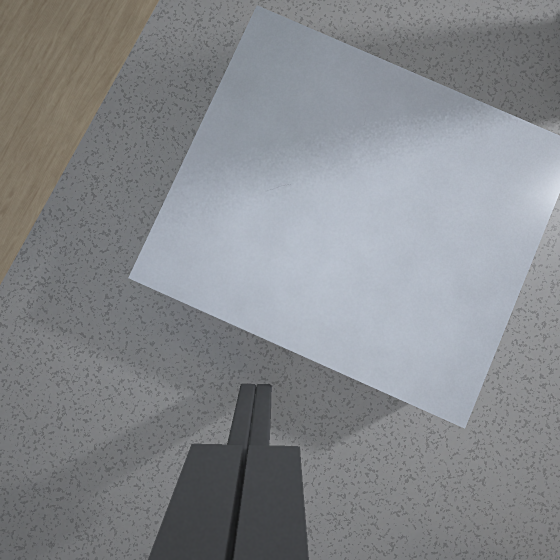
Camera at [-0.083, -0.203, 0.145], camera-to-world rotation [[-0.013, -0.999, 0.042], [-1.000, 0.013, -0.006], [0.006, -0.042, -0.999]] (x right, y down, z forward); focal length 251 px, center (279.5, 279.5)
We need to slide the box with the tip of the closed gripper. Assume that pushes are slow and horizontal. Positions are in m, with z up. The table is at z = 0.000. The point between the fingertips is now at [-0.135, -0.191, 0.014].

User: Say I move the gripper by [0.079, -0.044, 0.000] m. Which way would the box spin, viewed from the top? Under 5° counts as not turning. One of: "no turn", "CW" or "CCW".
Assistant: no turn
